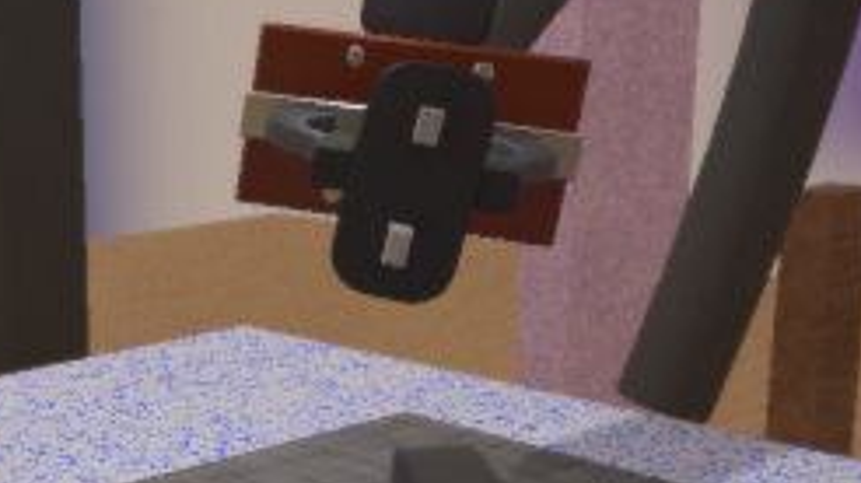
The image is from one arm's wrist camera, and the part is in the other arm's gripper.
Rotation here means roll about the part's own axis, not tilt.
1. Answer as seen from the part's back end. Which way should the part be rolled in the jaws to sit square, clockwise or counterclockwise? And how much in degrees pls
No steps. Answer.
4.3° clockwise

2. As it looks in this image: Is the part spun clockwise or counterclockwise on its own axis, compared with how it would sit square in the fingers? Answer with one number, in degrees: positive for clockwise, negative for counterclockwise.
+4.3

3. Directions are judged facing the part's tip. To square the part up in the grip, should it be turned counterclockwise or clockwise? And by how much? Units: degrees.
4.3° counterclockwise
